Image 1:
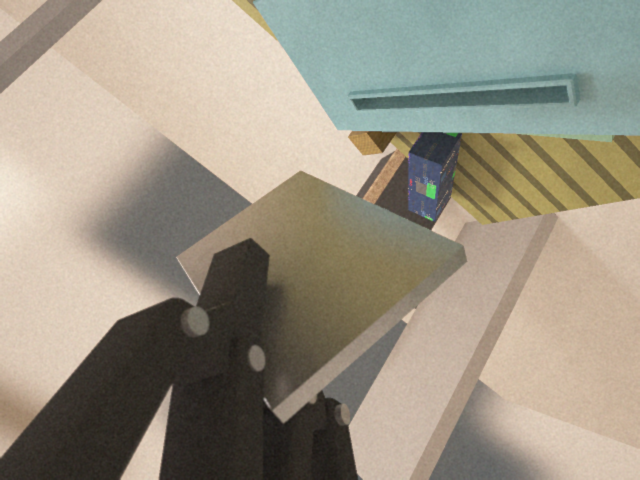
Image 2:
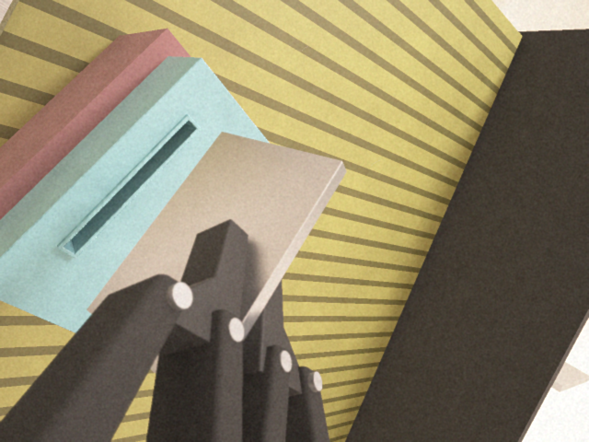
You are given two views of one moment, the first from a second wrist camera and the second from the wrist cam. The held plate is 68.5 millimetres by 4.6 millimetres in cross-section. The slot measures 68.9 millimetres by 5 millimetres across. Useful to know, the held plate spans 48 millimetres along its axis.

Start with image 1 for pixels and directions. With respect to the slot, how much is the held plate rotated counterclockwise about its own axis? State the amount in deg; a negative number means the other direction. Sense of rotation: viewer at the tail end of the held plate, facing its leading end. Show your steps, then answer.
Across its leading end, its midline runs from [362, 198] to [367, 211]
Matched to the slot, that would run from [362, 198] to [367, 211]
So it's rolled about 0°
Answer: 0
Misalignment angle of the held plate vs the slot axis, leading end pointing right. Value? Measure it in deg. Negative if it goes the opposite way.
+18
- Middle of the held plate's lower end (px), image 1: [365, 204]
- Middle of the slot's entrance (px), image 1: [438, 101]
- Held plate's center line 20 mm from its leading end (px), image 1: [307, 248]
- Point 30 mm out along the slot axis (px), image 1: [387, 177]
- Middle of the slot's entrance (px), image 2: [133, 185]
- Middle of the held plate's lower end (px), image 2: [163, 216]
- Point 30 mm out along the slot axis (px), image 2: [152, 210]
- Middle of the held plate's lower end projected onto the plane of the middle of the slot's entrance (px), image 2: [135, 182]
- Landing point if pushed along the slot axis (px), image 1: [434, 101]
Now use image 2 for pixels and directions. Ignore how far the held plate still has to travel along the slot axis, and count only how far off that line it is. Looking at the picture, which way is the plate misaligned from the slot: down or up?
Up
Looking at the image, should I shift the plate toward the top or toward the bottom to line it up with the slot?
Shift it toward the bottom of the image.
